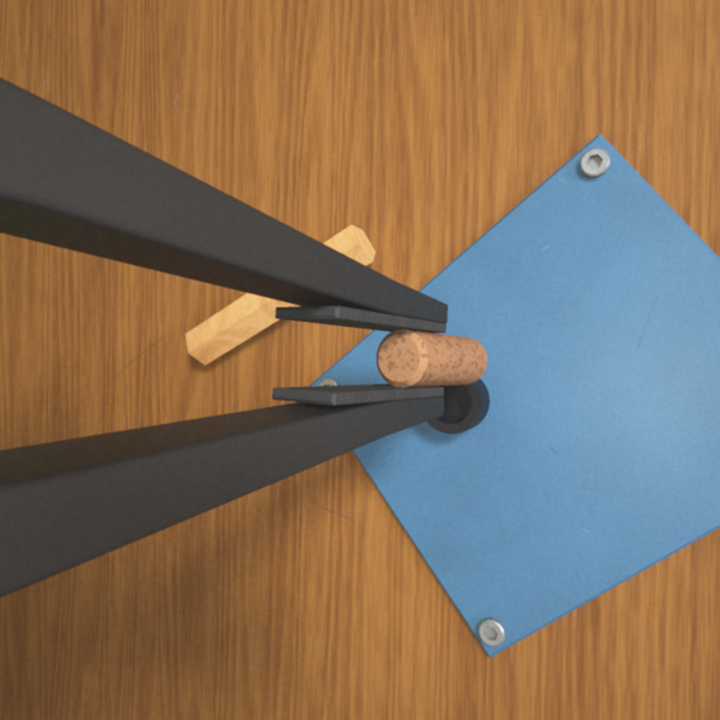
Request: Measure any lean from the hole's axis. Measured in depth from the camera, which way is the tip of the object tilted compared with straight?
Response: Toward the camera
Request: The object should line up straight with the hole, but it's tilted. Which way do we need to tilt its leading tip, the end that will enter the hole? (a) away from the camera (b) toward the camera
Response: a
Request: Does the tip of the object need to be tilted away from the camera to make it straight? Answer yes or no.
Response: yes
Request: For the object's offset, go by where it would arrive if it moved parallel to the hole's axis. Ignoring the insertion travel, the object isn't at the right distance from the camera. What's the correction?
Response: Move it farther from the camera.
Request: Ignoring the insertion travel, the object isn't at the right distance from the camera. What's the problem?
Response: It's too close to the camera.
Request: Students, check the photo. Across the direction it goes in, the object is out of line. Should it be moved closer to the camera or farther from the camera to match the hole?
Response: Farther
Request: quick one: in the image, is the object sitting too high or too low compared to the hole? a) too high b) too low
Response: a
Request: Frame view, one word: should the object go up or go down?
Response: down
